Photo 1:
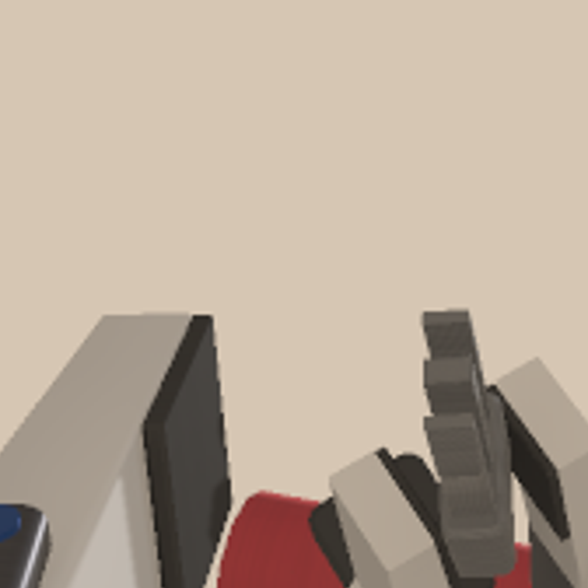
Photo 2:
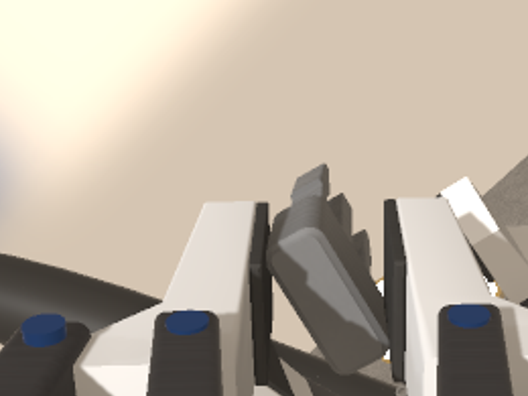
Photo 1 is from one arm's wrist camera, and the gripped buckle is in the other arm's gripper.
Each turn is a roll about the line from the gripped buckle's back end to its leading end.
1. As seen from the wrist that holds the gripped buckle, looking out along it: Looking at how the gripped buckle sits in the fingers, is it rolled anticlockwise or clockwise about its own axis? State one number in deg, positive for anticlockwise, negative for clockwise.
+29
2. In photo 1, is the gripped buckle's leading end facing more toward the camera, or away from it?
Toward
